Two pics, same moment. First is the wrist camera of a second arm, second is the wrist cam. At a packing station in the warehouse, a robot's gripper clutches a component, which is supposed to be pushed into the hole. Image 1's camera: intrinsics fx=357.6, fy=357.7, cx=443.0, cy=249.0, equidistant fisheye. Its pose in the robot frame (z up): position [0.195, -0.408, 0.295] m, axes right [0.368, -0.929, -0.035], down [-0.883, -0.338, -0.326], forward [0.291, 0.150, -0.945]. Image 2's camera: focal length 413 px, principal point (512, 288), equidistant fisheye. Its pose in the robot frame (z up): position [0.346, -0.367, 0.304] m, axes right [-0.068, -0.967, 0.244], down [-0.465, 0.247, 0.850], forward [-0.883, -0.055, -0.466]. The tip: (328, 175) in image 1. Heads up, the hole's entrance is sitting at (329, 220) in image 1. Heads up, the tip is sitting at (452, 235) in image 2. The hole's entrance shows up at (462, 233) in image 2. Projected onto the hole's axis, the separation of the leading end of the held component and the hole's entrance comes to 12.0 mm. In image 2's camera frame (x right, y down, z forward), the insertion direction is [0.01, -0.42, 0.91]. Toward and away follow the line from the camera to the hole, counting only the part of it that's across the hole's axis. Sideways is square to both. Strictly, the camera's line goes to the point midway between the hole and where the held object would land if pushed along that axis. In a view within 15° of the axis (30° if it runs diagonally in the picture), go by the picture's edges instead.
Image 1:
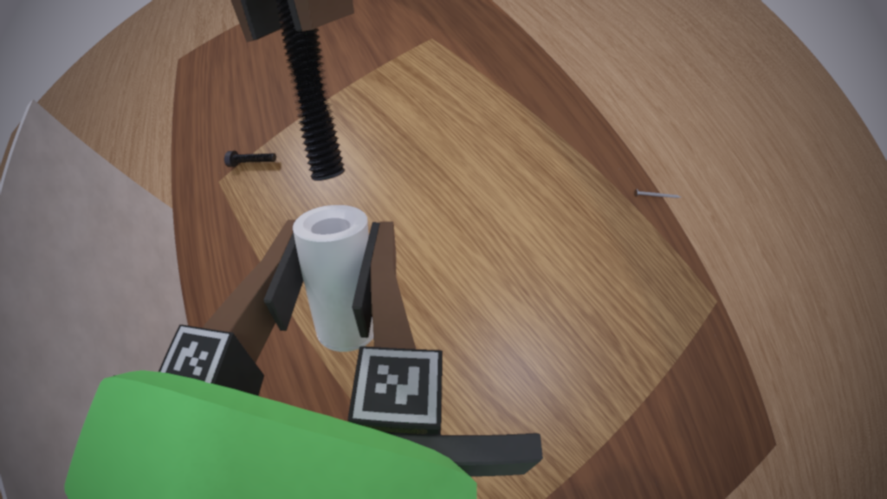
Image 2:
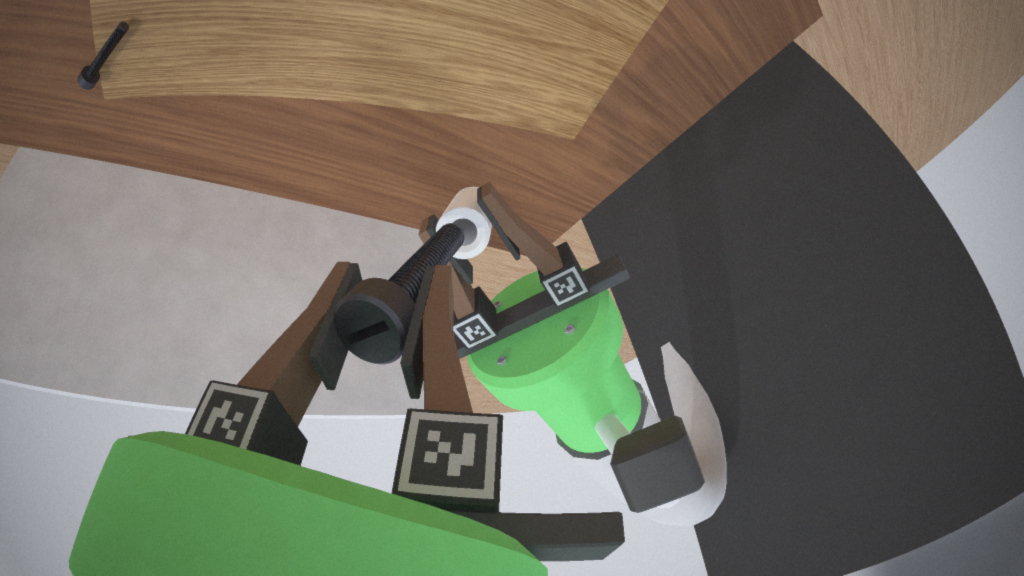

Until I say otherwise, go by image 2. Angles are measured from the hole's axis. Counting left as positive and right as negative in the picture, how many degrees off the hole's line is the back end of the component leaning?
7.6°
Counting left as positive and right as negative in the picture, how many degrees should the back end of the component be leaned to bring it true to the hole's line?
-7.6°
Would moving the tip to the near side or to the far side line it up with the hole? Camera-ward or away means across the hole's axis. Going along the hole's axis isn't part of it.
far side
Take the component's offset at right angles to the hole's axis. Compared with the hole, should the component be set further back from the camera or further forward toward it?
Further back
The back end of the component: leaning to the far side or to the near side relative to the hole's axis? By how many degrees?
6.0° to the far side
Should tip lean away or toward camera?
away
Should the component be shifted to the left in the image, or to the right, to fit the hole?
It should be shifted to the right.
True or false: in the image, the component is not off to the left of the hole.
False
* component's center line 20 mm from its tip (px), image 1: (312, 103)
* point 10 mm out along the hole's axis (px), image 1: (326, 187)
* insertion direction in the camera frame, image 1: [-0.04, 0.85, 0.53]
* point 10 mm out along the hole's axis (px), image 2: (459, 241)
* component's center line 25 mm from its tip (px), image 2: (427, 263)
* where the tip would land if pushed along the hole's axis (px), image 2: (456, 226)
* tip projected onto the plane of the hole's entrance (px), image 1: (332, 214)
